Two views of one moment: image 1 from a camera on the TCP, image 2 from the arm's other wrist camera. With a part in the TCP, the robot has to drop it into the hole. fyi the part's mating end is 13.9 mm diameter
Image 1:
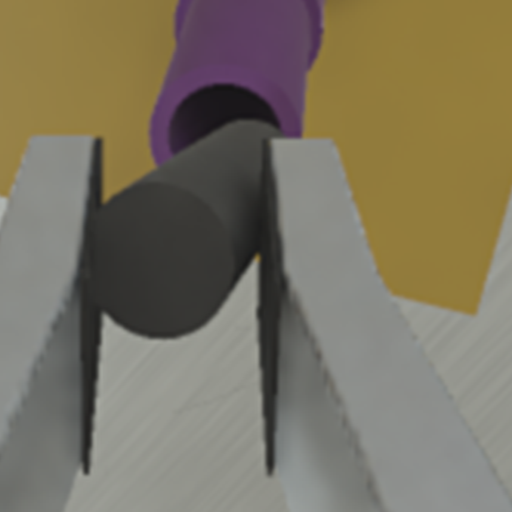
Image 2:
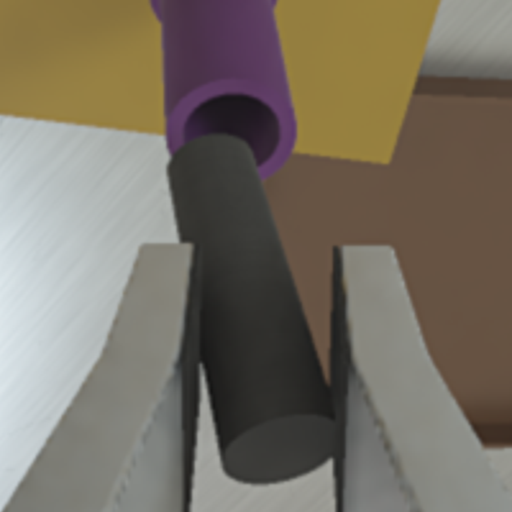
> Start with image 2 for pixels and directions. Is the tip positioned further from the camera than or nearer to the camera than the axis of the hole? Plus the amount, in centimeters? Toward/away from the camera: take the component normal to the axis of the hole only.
0.11 cm nearer
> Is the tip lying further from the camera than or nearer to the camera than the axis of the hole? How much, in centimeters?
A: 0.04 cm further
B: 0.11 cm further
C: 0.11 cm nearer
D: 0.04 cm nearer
C
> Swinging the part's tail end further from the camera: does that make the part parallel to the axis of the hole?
no
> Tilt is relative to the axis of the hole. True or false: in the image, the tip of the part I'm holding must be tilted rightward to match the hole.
True
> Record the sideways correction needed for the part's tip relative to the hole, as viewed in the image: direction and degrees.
Right, 7°
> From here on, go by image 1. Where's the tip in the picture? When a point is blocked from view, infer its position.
(249, 171)
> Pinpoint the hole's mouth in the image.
(225, 137)
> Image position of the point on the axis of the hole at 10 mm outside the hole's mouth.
(218, 168)
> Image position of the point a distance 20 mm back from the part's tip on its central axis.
(215, 204)
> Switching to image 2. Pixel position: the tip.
(209, 165)
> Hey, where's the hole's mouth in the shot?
(231, 134)
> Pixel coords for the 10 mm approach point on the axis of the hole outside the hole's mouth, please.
(236, 174)
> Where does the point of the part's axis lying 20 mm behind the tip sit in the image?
(238, 276)
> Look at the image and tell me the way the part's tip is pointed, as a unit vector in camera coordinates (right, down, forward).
[-0.23, -0.64, 0.73]
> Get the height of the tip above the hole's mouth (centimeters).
0.85
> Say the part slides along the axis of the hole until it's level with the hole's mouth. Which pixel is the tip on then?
(206, 131)
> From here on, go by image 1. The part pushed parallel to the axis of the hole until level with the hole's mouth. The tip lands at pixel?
(253, 144)
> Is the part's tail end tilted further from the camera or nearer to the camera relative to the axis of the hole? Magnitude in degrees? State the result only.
11° nearer
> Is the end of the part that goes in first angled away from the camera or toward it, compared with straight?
away
